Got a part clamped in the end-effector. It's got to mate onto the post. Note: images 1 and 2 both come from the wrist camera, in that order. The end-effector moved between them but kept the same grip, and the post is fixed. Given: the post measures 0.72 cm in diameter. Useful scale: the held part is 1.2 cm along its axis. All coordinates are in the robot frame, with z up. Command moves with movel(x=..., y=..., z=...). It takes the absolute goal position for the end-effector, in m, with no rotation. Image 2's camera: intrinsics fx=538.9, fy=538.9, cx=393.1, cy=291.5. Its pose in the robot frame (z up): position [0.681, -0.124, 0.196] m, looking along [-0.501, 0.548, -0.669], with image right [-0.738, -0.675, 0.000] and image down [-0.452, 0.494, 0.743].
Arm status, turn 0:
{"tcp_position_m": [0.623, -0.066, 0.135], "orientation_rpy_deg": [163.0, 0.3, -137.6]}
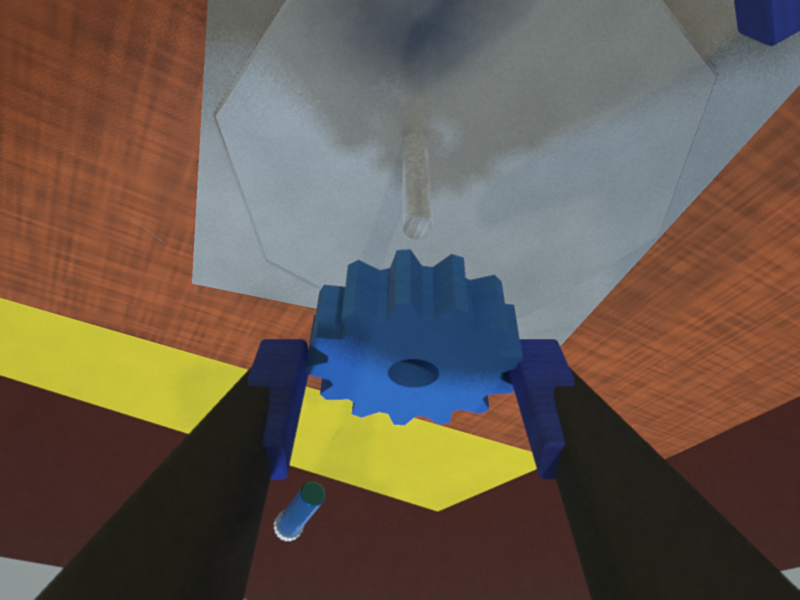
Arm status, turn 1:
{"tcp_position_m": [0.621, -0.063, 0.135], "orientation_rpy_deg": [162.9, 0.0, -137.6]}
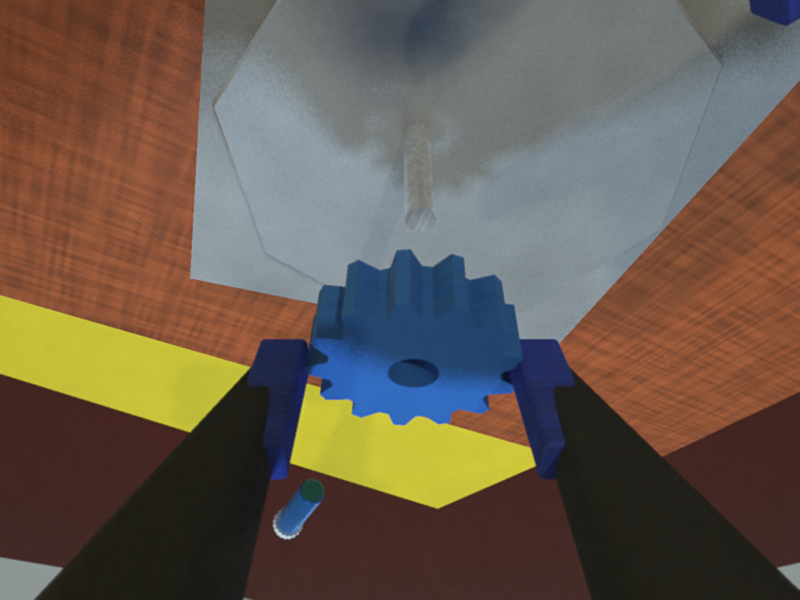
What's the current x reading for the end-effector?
0.621
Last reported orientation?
[162.9, 0.0, -137.6]
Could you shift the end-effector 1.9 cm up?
movel(x=0.621, y=-0.063, z=0.154)
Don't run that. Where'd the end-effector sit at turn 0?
[0.623, -0.066, 0.135]
